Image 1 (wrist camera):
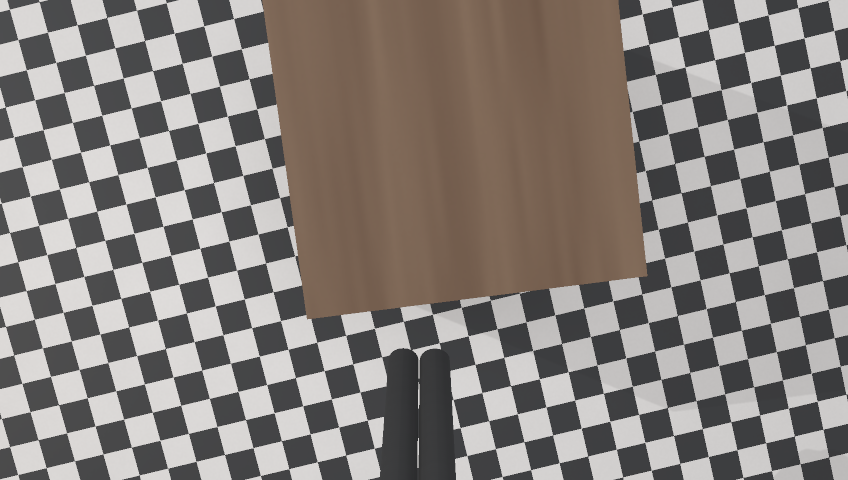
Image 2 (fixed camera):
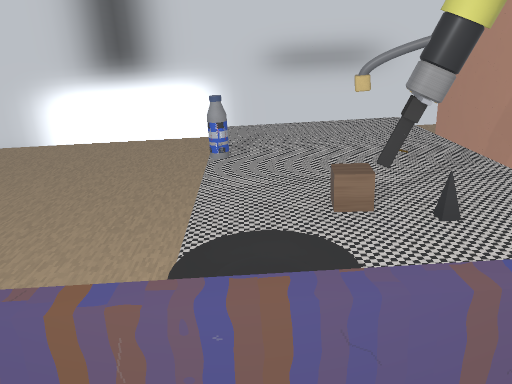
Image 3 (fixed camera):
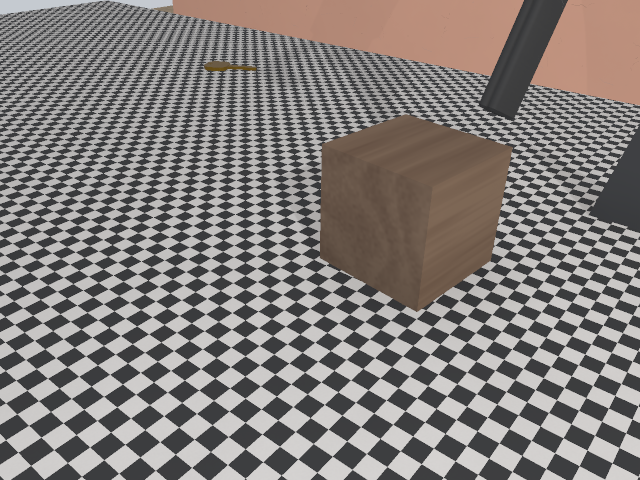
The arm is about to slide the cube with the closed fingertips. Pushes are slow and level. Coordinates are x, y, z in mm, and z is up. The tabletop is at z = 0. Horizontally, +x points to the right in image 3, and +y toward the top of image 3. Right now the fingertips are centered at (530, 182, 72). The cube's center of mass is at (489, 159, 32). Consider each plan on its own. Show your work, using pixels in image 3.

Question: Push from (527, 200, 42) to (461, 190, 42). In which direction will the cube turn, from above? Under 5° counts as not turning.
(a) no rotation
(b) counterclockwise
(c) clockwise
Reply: Center of mass: (411, 205)
Path: (471, 155) to (353, 160)
Looking along the push, its line passes 35 mm right of the center of mass.
Pushing on the right turns it counterclockwise.
Answer: b

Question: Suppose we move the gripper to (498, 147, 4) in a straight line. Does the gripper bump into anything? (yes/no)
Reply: Path of the gripper's tip: (495, 113) to (426, 266)
Height above the table: 72 mm to 4 mm
After 15 mm, a finger hits the cube at (483, 139).
Answer: yes

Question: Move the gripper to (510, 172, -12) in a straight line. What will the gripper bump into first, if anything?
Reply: Path of the gripper's tip: (495, 113) to (439, 266)
Height above the table: 72 mm to -12 mm
After 19 mm, a finger hits the cube at (476, 145).
Answer: The cube
